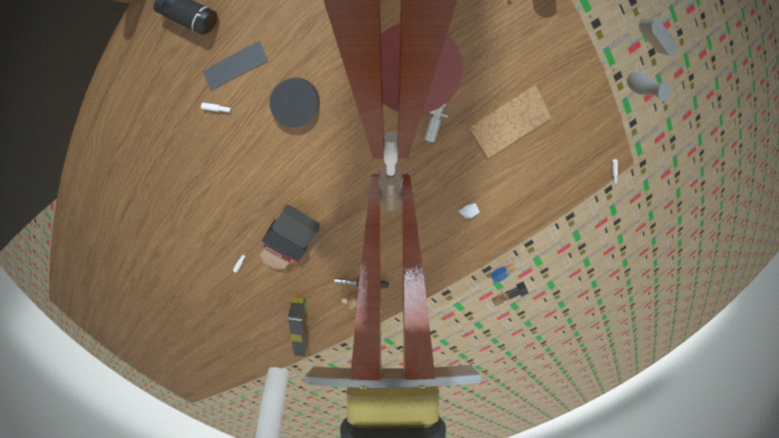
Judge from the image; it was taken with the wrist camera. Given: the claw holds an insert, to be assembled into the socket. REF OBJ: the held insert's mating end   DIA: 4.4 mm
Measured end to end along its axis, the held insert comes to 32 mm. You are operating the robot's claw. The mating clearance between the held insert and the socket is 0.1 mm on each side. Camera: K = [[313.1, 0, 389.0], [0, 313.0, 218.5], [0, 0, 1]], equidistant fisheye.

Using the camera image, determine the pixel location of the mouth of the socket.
[390, 174]
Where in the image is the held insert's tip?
[390, 172]
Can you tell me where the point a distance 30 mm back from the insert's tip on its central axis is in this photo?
[390, 140]
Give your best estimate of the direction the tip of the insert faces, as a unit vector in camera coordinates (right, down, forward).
[0.00, 0.38, 0.93]
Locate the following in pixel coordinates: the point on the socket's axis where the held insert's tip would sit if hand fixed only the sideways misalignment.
[390, 168]
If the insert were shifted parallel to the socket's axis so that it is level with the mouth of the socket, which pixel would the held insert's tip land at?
[390, 178]
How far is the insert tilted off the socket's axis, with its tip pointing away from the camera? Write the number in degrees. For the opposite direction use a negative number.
0.0
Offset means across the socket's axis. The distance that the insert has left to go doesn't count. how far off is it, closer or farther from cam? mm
closer, 2 mm
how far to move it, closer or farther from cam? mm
farther, 2 mm
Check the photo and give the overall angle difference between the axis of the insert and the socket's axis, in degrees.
0.0 deg
